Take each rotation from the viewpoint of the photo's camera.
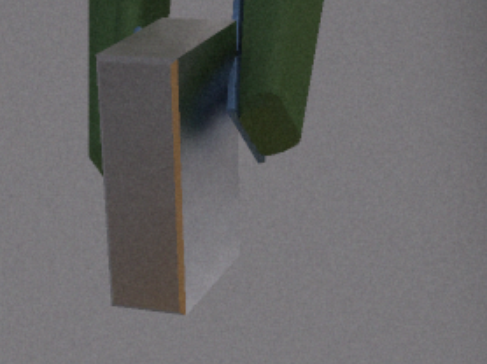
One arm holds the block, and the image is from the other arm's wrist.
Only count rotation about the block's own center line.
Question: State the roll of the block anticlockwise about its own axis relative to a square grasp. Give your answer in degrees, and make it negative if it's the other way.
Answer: -19.3
